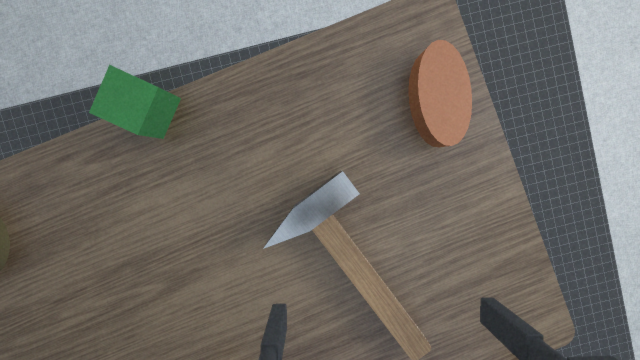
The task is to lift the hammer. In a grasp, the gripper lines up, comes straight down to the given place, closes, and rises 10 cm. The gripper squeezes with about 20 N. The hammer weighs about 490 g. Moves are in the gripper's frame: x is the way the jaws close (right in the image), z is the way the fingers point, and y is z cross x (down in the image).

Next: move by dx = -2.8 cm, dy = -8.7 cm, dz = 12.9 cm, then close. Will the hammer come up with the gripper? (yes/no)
no
